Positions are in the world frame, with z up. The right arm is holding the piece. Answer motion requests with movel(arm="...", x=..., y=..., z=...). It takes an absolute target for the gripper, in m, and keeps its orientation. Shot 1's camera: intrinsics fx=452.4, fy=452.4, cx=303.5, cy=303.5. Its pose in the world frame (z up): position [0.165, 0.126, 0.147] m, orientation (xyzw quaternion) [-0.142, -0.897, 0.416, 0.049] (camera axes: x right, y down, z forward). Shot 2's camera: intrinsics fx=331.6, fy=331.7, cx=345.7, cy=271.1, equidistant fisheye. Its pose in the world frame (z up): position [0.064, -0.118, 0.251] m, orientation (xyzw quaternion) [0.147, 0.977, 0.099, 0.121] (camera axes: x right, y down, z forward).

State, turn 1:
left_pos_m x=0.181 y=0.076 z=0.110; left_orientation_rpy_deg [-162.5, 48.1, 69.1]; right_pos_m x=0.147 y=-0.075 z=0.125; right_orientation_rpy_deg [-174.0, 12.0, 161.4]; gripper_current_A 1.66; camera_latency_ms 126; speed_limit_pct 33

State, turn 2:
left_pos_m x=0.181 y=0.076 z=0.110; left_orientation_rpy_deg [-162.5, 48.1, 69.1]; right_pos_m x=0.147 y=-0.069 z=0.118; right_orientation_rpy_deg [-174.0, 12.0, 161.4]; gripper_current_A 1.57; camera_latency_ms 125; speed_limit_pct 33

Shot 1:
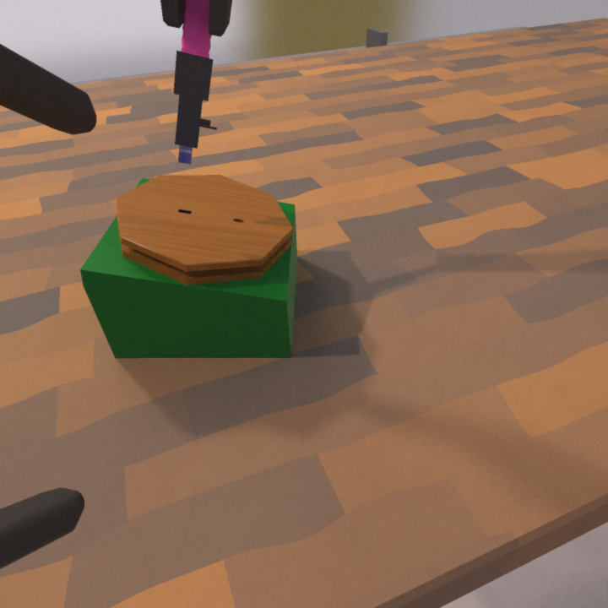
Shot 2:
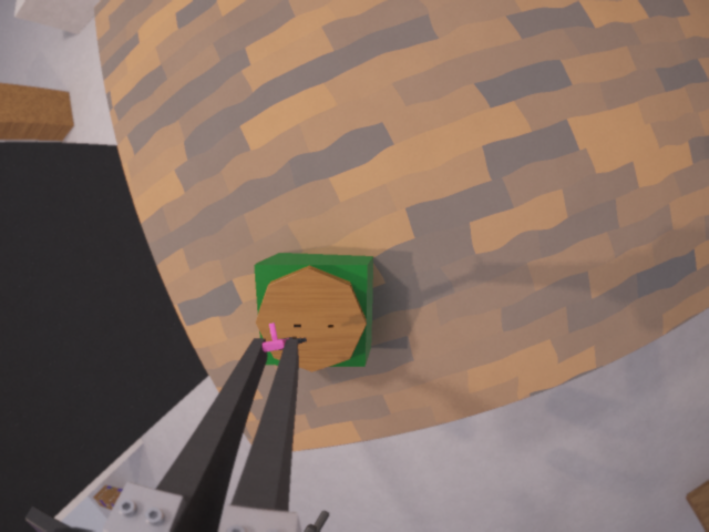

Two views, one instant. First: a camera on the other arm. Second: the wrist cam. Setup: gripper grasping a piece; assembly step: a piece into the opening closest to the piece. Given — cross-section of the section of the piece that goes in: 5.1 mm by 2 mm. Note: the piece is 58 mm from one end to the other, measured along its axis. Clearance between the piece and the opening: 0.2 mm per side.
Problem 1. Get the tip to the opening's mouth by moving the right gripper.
movel(arm="right", x=0.151, y=-0.072, z=0.096)
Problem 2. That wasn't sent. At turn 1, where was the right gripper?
x=0.147 y=-0.075 z=0.125
